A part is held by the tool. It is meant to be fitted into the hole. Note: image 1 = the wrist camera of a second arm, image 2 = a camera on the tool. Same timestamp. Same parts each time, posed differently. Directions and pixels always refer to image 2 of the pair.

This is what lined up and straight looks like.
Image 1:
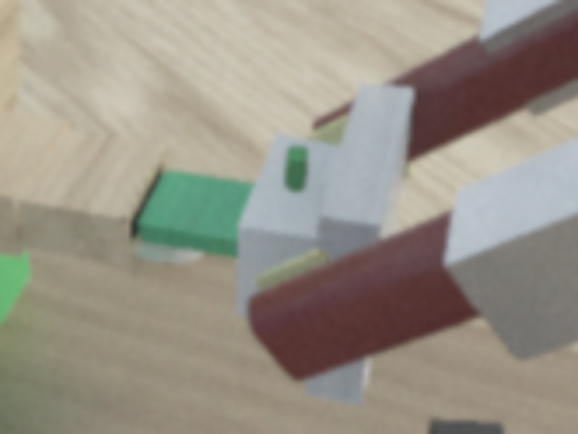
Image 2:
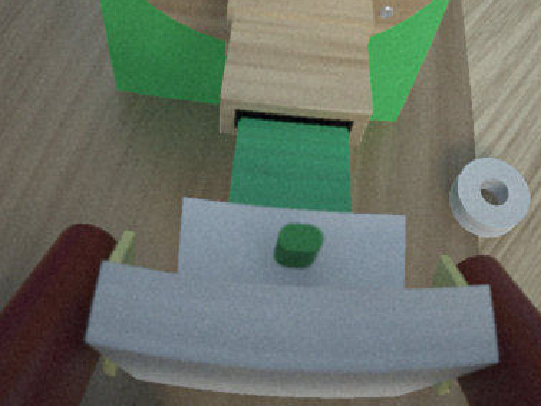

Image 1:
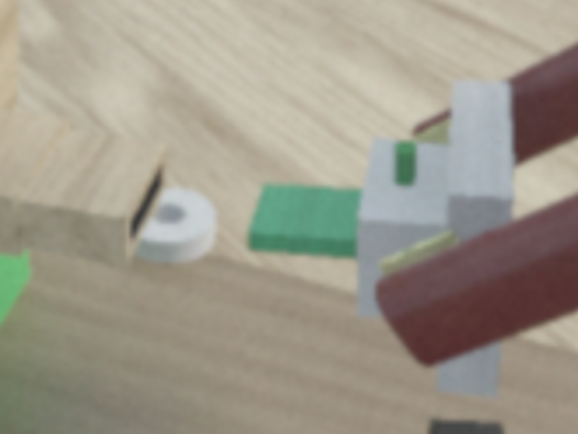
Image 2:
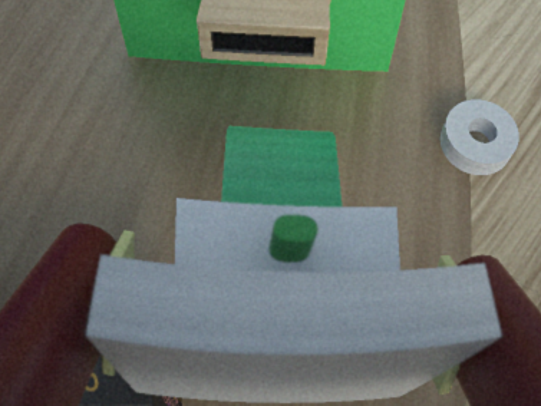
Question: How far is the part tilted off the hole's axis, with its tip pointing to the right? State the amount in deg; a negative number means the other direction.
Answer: -3

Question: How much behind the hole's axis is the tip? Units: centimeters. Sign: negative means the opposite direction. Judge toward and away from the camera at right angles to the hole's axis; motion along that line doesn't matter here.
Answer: 0.28

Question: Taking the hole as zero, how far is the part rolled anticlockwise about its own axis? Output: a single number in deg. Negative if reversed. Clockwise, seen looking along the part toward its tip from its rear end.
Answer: -5

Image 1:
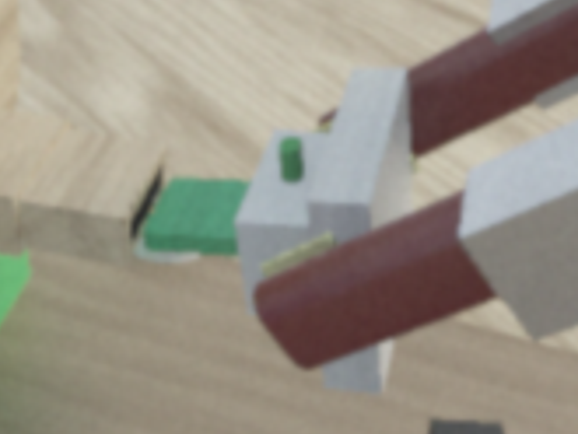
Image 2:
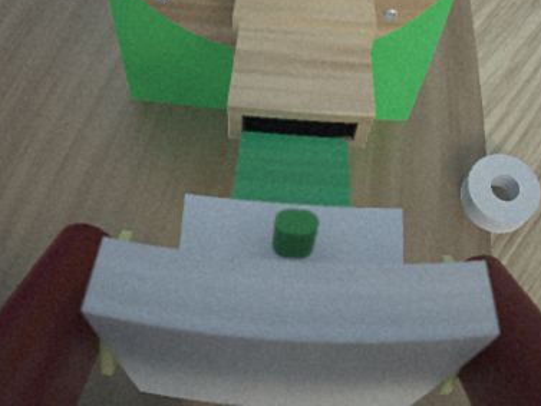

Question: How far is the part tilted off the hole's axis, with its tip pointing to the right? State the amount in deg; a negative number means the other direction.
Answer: 0

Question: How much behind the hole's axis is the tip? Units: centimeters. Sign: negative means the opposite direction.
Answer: 0.16

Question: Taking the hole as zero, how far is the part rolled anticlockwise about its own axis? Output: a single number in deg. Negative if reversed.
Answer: 0

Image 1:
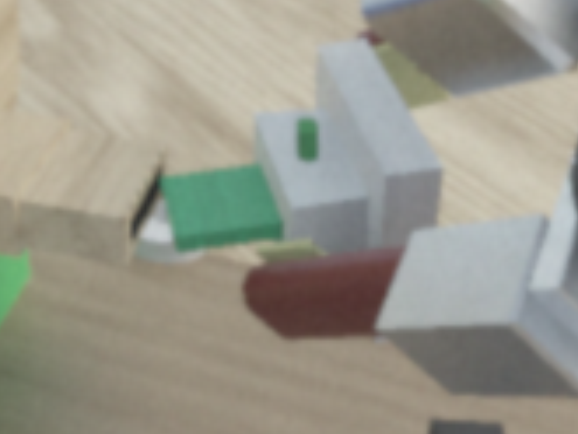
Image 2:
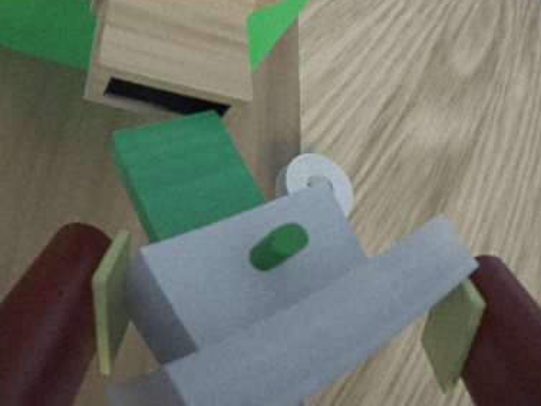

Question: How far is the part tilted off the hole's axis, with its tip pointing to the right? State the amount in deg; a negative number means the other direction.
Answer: -25

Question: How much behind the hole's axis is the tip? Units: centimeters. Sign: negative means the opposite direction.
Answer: 0.22

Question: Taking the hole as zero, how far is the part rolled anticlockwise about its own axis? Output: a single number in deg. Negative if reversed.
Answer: 3

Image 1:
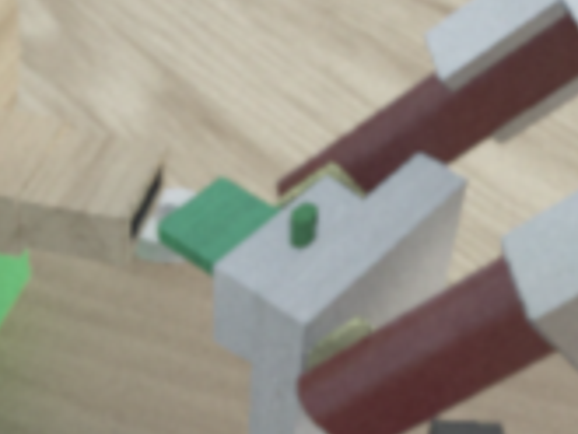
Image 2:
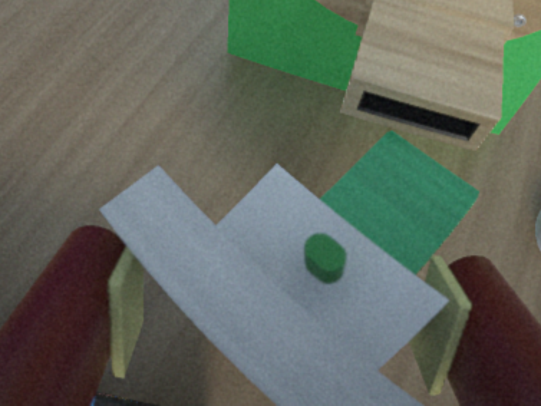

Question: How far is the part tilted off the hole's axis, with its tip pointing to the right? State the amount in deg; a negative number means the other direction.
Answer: 27

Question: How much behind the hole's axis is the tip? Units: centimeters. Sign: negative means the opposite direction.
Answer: 0.48

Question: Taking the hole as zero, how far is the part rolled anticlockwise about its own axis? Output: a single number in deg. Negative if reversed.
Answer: 8
